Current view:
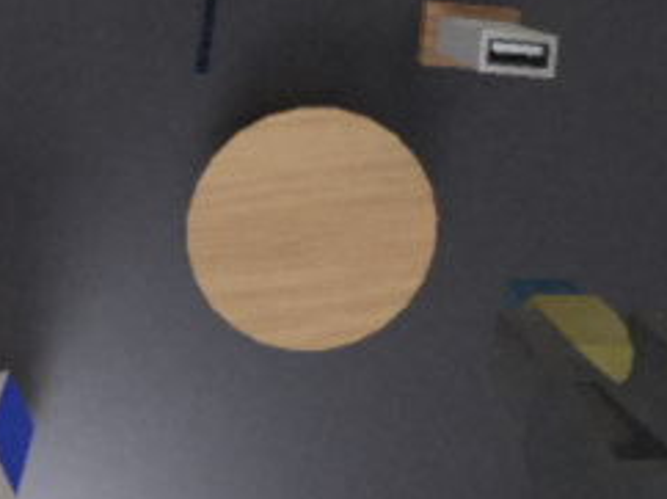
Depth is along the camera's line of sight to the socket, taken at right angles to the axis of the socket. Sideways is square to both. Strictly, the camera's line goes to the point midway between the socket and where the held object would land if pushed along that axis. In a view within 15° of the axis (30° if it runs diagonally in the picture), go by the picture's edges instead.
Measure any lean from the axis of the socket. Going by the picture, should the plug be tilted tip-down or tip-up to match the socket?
tip-down

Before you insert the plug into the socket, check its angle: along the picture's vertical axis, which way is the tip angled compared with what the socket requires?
Up

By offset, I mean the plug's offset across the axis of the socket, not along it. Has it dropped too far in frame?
Yes

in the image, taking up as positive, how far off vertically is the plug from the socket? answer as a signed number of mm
-33 mm

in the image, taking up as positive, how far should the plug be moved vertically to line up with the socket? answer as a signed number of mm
+33 mm
